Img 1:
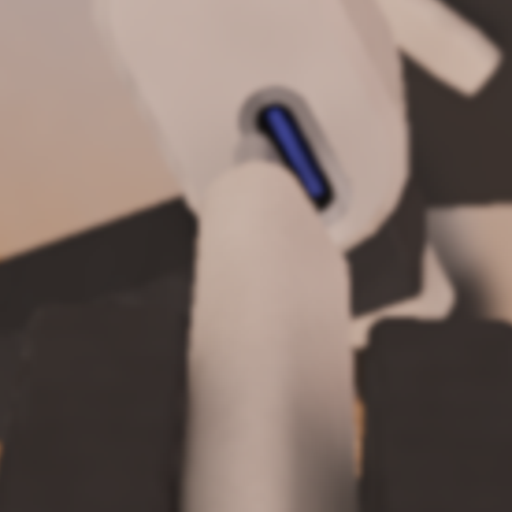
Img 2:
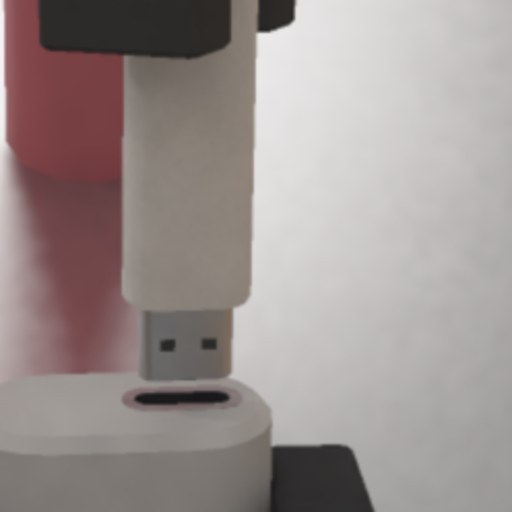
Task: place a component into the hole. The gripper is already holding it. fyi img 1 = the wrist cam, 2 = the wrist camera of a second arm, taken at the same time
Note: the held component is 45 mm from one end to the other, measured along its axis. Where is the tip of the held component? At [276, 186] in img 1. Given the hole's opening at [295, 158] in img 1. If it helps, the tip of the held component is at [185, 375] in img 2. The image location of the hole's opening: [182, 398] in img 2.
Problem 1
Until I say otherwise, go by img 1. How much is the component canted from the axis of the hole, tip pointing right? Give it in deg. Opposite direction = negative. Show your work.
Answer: Tip at [276, 186]
30 mm back along its center line: [272, 448]
If it were straight, that would be at [266, 446]
The difference has a component of 6.0 px right
At about 19.17 px/mm, that's 6.0 / 19.17 = 0.3 mm
Its back end leans asin(0.3 / 30) = 1° that way, so its tip points left
=> -1
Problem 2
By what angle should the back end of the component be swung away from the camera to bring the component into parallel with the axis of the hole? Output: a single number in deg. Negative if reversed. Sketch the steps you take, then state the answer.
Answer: Tip at [276, 186]
30 mm back along its center line: [272, 448]
If it were straight, that would be at [266, 446]
The difference has a component of 1.3 px farther from the camera
At about 17.18 px/mm, that's 1.3 / 17.18 = 0.1 mm
Its back end leans asin(0.1 / 30) = 0° that way
=> 0
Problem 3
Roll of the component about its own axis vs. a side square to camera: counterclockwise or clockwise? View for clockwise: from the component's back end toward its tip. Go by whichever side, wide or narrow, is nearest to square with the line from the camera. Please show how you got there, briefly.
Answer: Across its tip, its midline runs from [259, 194] to [292, 177]
Square to the camera, that would run from [256, 185] to [295, 186]
So it's rolled about 31° counterclockwise
=> Counterclockwise
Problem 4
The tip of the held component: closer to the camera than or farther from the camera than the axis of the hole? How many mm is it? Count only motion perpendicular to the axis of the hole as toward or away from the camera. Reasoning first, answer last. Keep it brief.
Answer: Img 1: tip at [276, 186], hole at [295, 158]
Img 2: tip at [185, 375], hole at [182, 398]
Let g be the gap along the axis, d the offset away from img 1's camera, and s the offset to the right in img 1
s ≈ -1.2 mm
In img 1 it looks 1.8 mm out along the axis: 0.43 g + 0.9 d + 0.01 s = 1.8
In img 2 it looks 1.9 mm out along the axis: 0.92 g - 0.15 d + 0.37 s = 1.9
Solving: g = 2.7 mm, d = 0.7 mm
=> 0.7 mm farther
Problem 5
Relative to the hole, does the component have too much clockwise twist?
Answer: No.
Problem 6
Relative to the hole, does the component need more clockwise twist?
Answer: Yes.
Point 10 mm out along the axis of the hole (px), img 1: [293, 229]
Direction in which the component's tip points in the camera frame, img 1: [0.00, -0.23, 0.97]
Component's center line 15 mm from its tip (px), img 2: [187, 209]
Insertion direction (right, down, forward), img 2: [0.00, 0.99, 0.15]
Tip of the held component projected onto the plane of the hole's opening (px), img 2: [184, 404]
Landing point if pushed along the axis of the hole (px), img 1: [276, 167]
